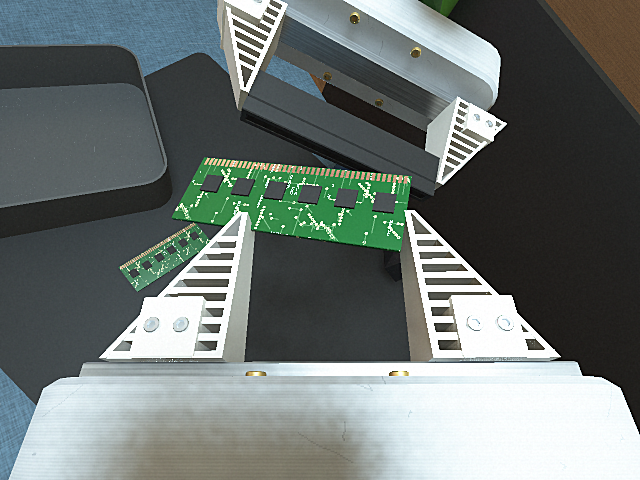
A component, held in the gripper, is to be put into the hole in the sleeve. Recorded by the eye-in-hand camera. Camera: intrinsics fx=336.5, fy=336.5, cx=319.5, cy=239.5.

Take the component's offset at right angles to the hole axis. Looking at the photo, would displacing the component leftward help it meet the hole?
No
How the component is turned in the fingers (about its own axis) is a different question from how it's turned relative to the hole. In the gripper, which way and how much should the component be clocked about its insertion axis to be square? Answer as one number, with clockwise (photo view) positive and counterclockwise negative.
7°
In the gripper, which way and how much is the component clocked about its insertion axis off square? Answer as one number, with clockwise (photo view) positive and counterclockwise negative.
-7°
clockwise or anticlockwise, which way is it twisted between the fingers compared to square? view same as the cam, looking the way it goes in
anticlockwise
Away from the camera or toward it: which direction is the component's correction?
Away from the camera.
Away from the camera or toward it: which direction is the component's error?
Toward the camera.
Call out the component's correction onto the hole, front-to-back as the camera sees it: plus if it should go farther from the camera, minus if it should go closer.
+10.9 mm
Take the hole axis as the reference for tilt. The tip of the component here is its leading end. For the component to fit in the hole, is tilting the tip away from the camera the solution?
No
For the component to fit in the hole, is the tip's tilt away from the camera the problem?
Yes
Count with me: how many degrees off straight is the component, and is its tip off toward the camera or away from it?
6 degrees, away from the camera.
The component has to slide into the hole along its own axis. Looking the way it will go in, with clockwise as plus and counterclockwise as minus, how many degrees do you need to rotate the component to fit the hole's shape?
+29°
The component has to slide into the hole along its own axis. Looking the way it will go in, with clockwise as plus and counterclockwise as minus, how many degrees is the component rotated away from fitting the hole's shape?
-29°
